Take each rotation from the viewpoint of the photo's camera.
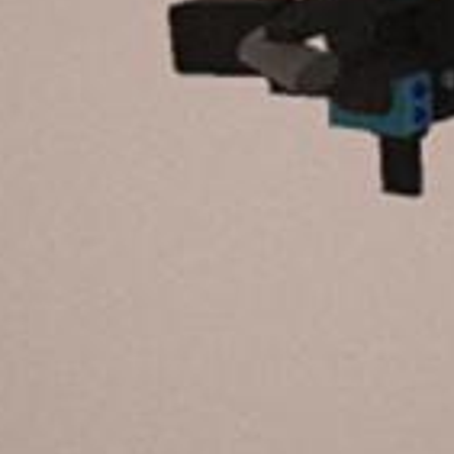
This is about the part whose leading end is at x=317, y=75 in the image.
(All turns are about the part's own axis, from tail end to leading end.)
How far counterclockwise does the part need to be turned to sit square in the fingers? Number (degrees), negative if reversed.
-30
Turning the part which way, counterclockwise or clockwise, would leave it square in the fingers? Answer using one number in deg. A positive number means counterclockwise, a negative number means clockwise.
-30
